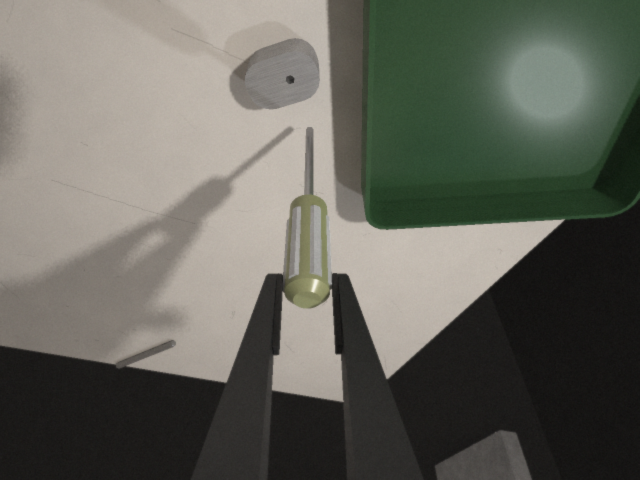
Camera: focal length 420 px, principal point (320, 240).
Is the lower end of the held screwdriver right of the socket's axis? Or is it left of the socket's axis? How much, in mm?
right, 10.3 mm
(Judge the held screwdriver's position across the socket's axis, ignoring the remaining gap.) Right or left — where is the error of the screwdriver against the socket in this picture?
Right
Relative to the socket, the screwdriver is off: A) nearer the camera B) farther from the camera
B
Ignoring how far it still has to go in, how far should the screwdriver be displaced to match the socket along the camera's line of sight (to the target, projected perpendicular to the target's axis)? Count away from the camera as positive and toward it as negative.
-25.3 mm
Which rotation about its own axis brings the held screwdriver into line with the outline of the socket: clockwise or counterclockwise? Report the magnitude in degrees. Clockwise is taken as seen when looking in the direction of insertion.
Unclear from this view: probably between 13.0° counterclockwise and 42.0° counterclockwise. A closer look or another angle would help.
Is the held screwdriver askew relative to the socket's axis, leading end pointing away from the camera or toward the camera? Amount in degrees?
away, 0.7°
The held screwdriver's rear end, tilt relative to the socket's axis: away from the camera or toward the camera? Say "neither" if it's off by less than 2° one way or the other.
neither
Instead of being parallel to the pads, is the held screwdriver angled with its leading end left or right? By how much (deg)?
right, 0.7°
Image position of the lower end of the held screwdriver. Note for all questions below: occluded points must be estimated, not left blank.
(309, 129)
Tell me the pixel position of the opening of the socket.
(290, 79)
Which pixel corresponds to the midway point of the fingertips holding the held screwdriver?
(307, 277)
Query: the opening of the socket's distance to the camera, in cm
21.3 cm
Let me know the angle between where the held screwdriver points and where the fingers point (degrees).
1.0°
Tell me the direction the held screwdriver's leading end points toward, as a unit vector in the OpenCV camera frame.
[-0.01, -0.70, 0.72]
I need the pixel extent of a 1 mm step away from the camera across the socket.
2.1
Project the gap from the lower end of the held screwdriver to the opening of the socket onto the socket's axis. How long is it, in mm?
1.2 mm
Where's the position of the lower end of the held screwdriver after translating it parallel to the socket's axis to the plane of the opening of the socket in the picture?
(309, 128)
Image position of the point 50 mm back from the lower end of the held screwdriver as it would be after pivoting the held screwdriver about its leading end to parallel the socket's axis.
(310, 190)
